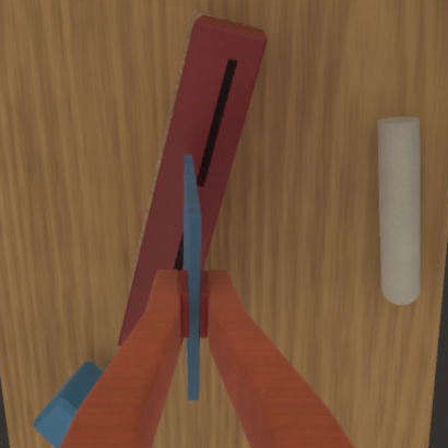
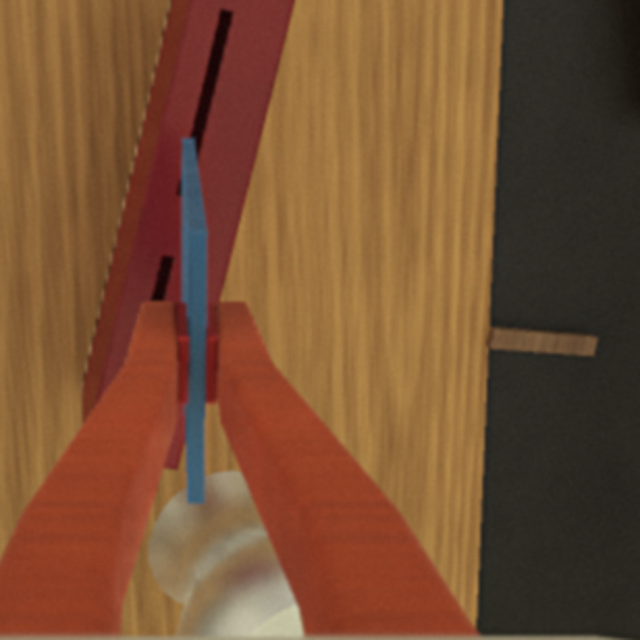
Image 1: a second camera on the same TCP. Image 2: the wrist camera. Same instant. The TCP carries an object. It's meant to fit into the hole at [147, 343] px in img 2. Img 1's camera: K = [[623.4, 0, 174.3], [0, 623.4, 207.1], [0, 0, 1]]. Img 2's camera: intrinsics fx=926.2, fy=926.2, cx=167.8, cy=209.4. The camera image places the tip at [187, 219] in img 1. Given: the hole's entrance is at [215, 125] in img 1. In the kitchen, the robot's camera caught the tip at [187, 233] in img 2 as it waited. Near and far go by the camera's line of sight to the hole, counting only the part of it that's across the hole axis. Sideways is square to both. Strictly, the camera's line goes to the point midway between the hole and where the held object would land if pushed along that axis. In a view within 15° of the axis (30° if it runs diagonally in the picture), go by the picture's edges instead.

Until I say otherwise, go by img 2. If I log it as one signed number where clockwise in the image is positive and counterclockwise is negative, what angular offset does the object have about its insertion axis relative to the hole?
-14°
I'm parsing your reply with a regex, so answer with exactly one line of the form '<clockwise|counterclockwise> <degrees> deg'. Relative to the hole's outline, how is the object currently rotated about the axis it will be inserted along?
counterclockwise 14 deg
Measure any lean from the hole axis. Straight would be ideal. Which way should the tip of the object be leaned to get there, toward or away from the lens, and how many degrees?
Away from the lens, 3°
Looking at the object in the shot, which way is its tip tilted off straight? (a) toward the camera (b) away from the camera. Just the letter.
a
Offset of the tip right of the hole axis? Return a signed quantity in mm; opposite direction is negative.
20
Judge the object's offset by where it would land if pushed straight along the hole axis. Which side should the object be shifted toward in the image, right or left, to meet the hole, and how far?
Left, 20 mm
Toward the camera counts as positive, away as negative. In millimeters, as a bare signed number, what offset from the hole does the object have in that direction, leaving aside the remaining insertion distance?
28
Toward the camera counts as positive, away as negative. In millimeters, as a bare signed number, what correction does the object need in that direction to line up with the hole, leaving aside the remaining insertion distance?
-28
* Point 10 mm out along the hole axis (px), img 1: [214, 131]
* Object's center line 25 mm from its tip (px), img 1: [189, 240]
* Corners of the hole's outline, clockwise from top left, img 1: [228, 58], [237, 61], [203, 188], [195, 185]
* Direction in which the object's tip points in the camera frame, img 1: [0.00, -0.26, 0.97]
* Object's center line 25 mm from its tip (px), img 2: [189, 264]
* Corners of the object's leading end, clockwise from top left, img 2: [181, 137], [193, 137], [192, 324], [181, 324]
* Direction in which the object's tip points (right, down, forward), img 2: [0.00, -0.26, 0.97]
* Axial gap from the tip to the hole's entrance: 13 mm
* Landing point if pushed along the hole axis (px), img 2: [181, 223]
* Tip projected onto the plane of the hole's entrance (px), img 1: [190, 207]
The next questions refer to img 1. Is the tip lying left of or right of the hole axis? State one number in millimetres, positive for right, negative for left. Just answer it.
-3
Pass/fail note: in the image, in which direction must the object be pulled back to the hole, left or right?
Right
